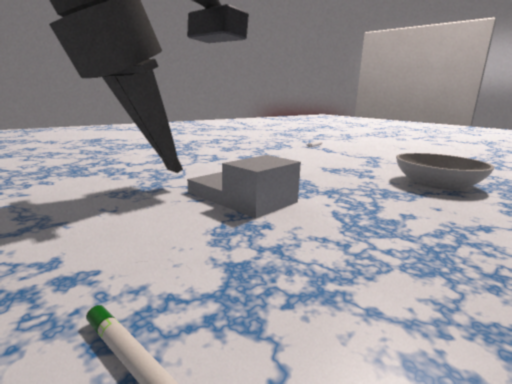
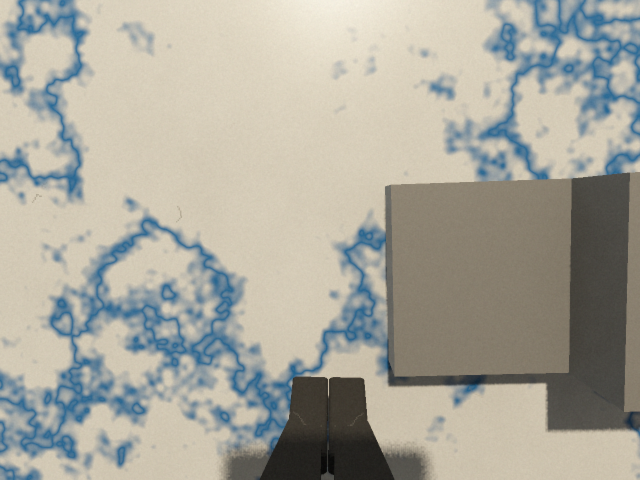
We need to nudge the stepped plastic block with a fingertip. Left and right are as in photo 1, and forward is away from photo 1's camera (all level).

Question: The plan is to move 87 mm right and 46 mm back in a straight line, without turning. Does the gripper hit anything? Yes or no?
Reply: Yes
